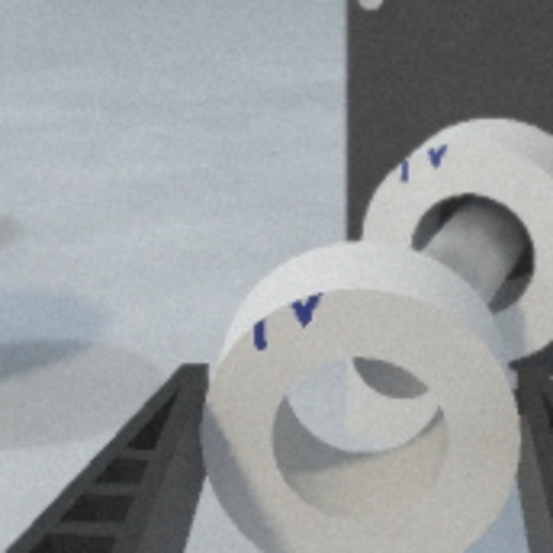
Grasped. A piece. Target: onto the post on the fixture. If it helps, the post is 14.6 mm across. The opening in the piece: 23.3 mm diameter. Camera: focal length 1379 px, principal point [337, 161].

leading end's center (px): [364, 378]
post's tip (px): [396, 353]
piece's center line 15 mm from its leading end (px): [361, 421]
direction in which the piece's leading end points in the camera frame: [0.04, -0.23, 0.97]
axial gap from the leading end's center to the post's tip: 5.9 mm
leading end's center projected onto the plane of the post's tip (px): [375, 364]
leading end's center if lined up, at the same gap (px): [385, 368]
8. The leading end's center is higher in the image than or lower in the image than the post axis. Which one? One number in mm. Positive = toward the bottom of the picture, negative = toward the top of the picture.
2.1
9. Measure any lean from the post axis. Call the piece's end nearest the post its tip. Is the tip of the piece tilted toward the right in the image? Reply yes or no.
no
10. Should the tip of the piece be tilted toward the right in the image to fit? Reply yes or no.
yes
